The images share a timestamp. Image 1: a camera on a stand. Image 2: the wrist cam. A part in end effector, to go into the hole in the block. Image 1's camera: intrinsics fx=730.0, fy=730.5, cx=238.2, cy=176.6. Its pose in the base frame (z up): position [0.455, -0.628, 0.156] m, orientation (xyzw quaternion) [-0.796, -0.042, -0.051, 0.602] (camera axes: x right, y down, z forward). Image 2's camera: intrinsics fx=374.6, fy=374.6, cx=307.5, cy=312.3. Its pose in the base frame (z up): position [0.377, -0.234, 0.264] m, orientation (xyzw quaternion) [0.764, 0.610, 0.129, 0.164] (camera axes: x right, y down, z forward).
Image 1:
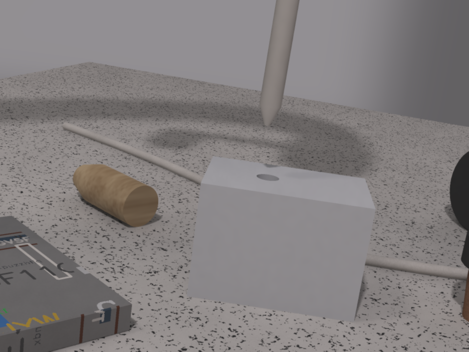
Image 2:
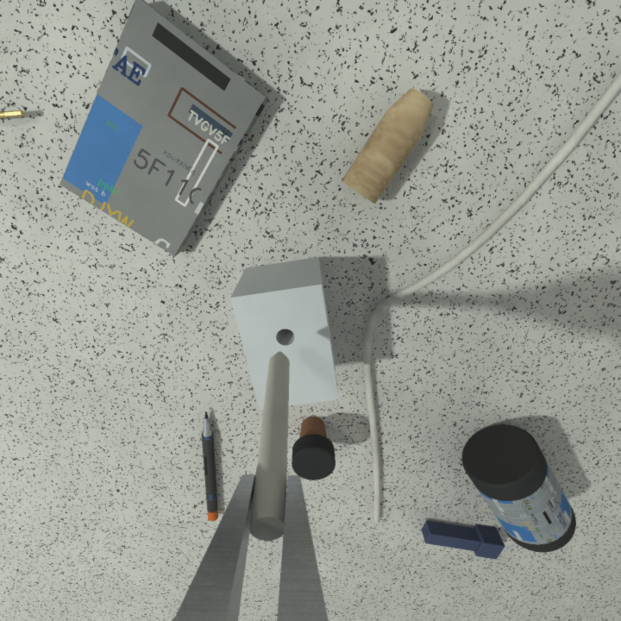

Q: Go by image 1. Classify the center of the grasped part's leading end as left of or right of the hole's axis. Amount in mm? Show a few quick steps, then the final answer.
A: Leading end at [267, 125], hole at [267, 177]
Gap along the axis ≈ 26.6 mm
Pushed straight in, it lands at [259, 176]
Its miss has a component of 8.4 px left
Scale that way ≈ 1.98 px/mm
Offset = 8.4 / 1.98 = 4.2 mm
So: Left, 4.2 mm
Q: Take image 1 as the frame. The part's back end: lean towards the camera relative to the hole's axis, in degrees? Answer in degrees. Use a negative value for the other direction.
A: -2
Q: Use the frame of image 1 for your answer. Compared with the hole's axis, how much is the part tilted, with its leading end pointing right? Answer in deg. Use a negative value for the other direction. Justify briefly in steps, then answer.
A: Leading end at [267, 125]
50 mm back along its center line: [284, 23]
If it were straight, that would be at [281, 23]
The difference has a component of 2.1 px right
At about 2.09 px/mm, that's 2.1 / 2.09 = 1.0 mm
Its back end leans asin(1.0 / 50) = 1° that way, so its leading end points left
So: -1
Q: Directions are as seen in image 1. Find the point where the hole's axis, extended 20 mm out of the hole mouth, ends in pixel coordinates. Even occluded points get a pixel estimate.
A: [273, 139]
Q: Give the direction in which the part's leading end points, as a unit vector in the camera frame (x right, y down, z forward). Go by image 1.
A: [-0.15, 0.96, 0.24]
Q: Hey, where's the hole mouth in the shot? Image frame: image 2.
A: [285, 337]
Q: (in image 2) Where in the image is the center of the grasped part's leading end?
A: [279, 353]
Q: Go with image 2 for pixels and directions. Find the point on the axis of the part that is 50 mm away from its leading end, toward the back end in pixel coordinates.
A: [275, 414]
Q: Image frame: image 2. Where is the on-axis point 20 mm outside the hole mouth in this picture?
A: [283, 353]
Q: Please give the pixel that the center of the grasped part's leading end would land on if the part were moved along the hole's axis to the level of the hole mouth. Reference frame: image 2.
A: [282, 331]
